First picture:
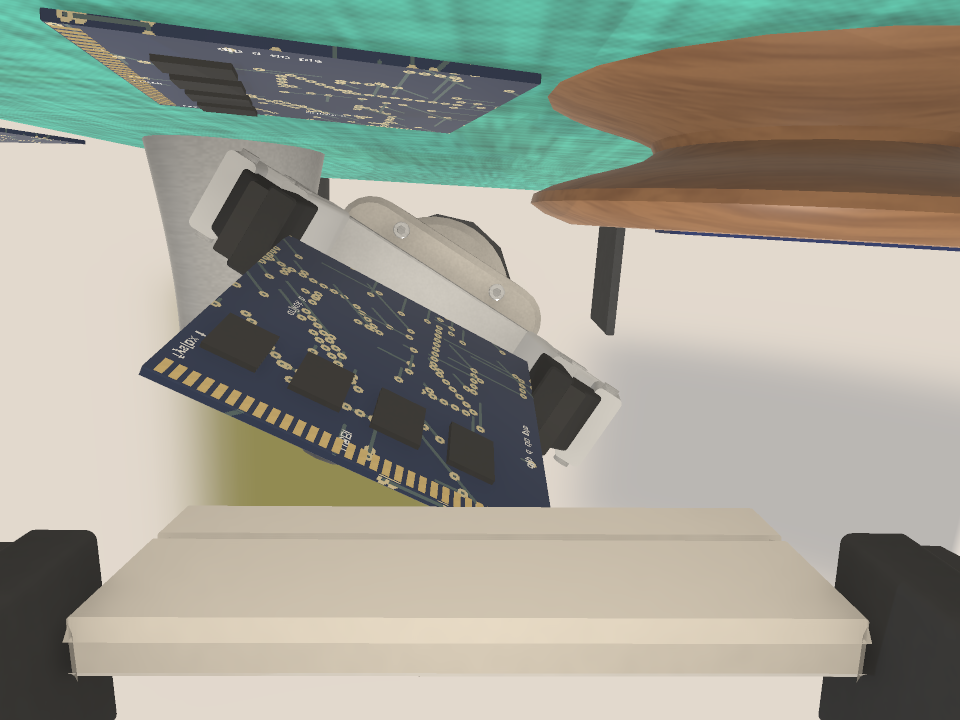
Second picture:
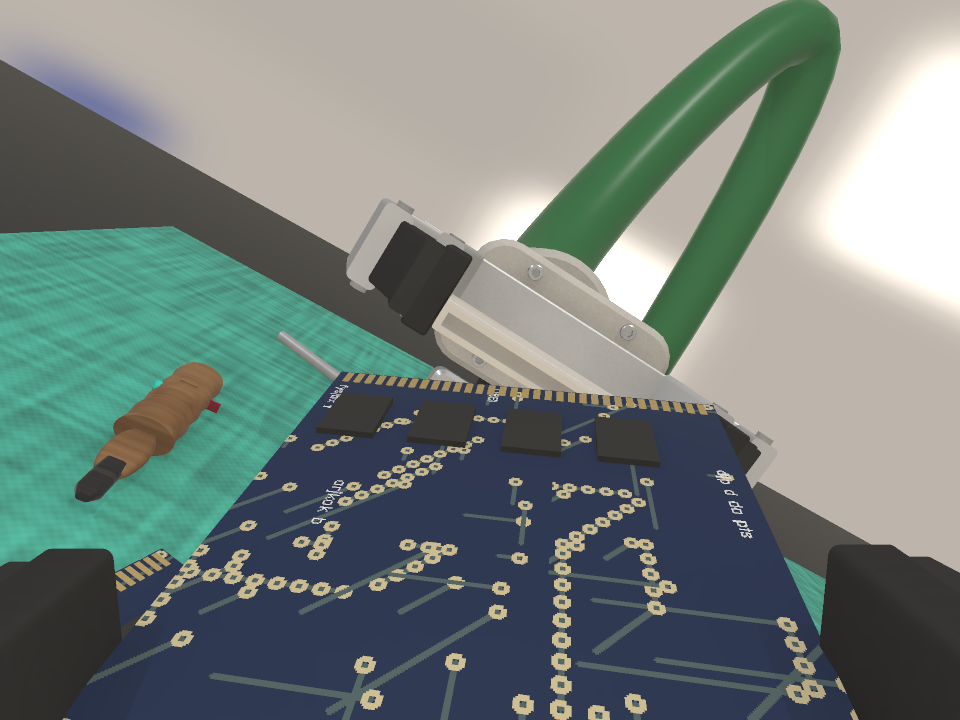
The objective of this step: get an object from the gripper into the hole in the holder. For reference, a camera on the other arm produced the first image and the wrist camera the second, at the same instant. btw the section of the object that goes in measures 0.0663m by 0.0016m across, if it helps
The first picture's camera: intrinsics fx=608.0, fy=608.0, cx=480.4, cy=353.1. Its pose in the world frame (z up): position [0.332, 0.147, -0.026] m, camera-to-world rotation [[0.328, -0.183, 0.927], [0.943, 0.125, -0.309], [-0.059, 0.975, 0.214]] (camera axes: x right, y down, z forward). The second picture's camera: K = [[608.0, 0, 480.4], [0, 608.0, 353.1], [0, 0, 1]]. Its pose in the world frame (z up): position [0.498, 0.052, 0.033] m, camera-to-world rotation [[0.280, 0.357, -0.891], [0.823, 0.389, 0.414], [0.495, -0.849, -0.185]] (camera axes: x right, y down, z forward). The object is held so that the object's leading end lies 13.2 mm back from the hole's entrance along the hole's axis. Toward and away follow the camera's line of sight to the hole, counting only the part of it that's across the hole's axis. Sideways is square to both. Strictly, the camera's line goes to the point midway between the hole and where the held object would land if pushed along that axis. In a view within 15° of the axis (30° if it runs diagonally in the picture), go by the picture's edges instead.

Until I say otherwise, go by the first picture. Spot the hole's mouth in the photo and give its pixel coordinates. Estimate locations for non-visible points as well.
(471, 528)
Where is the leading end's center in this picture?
(364, 472)
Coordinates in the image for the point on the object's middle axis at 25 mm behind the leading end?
(388, 389)
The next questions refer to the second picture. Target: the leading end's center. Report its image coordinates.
(521, 391)
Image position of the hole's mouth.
(586, 407)
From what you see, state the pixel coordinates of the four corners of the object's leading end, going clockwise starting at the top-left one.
(348, 371), (705, 403), (703, 412), (348, 379)
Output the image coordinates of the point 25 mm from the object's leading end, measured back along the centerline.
(508, 470)
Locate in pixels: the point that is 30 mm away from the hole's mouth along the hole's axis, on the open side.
(620, 459)
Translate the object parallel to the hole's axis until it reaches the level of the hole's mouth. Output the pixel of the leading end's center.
(516, 375)
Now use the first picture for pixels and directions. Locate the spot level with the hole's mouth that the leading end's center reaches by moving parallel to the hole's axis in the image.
(345, 512)
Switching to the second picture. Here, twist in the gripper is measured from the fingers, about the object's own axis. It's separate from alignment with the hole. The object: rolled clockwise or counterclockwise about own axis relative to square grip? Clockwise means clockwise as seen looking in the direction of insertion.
Clockwise
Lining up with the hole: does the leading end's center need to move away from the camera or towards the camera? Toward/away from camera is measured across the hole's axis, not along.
Away
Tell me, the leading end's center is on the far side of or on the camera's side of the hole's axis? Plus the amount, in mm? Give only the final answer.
12.3 mm to the camera's side
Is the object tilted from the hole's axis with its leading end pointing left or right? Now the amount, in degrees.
13° right
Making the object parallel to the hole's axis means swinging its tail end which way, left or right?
Right
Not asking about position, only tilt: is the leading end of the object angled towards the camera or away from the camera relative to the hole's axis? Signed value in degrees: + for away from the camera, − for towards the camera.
-8
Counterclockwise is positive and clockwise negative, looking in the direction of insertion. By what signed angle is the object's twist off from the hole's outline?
+30°
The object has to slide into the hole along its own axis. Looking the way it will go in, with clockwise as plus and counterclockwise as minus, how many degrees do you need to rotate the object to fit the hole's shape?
+30°
